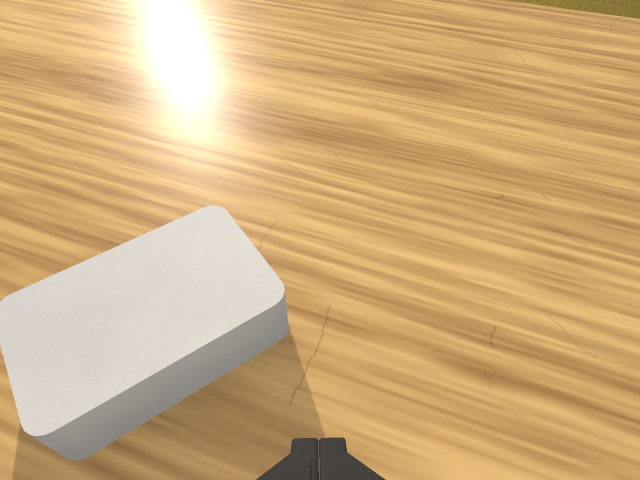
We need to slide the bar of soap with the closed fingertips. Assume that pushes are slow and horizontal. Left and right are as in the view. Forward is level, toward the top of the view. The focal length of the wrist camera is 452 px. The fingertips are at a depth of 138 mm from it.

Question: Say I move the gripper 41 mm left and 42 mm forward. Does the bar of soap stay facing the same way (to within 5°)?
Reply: No.
